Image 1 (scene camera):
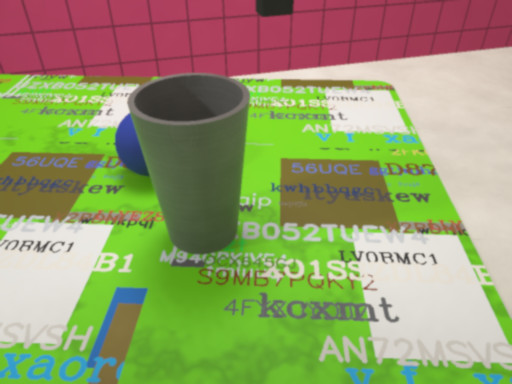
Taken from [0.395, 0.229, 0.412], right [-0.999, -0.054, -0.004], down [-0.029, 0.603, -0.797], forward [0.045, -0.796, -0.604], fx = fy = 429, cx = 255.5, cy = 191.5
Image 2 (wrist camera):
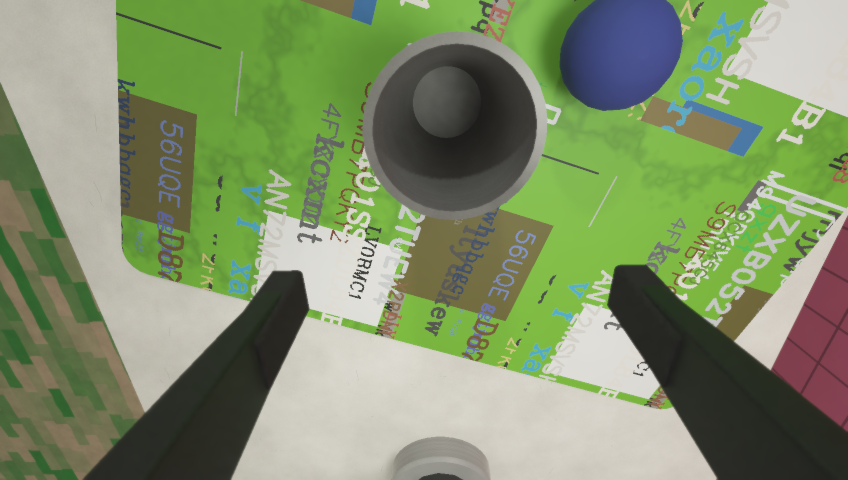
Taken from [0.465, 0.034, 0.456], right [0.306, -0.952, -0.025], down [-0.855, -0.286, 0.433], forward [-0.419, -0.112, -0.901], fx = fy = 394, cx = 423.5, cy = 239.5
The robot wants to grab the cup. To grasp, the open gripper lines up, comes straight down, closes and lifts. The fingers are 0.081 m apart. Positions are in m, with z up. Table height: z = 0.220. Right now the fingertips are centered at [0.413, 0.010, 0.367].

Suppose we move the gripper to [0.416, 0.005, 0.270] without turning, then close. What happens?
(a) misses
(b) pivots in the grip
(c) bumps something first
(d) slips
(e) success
d
